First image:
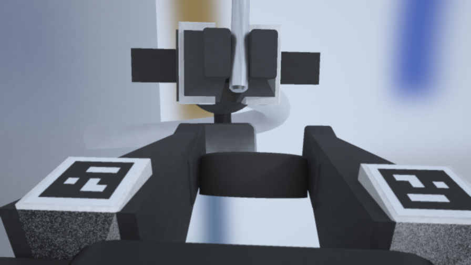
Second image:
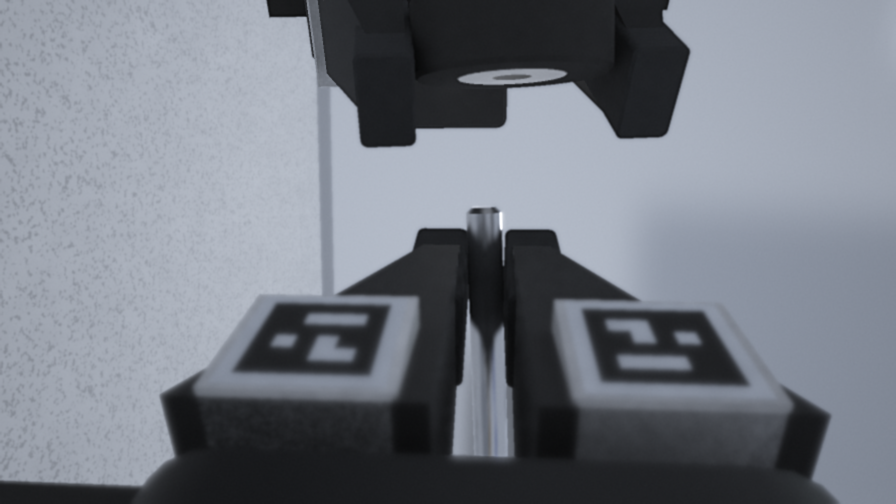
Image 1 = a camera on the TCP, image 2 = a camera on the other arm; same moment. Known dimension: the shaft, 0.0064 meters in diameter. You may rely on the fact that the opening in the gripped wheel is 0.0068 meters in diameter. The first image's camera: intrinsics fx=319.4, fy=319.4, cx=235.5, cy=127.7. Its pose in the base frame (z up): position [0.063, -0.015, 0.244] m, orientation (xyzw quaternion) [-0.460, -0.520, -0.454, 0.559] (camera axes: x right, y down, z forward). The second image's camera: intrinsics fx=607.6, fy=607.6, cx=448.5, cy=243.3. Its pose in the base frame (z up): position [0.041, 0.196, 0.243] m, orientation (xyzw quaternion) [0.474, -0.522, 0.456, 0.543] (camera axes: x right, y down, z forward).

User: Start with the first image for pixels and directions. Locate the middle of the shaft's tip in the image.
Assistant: (238, 90)
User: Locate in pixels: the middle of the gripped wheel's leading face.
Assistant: (253, 156)
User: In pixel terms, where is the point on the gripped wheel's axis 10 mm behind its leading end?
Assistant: (253, 187)
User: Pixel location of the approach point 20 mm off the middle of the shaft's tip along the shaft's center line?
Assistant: (236, 149)
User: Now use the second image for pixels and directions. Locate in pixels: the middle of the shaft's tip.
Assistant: (483, 206)
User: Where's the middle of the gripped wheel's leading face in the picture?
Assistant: (511, 77)
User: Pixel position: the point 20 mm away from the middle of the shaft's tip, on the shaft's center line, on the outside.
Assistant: (480, 90)
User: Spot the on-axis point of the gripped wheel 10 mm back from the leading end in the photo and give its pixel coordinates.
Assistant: (510, 16)
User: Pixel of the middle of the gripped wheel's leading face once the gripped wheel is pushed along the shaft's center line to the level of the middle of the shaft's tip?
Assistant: (514, 205)
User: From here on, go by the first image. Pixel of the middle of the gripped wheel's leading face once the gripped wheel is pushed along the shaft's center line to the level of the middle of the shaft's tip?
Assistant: (254, 91)
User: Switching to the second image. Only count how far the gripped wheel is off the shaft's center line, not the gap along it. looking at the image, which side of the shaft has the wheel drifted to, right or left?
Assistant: right
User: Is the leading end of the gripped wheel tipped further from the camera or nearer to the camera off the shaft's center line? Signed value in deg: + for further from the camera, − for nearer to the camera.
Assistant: 0
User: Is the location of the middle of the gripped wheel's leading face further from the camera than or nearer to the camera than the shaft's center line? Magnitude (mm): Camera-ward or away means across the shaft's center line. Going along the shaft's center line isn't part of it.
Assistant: further, 0.9 mm
